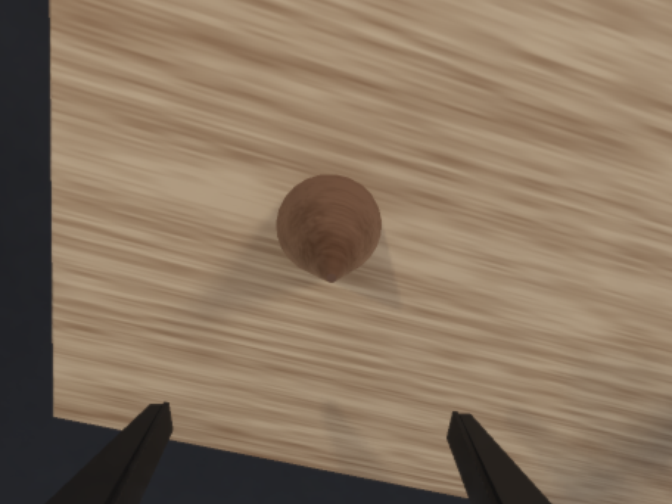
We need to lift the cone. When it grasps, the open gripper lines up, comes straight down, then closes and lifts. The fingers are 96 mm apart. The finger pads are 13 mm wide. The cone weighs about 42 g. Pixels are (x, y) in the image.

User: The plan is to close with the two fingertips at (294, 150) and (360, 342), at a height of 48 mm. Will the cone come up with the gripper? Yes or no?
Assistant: Yes
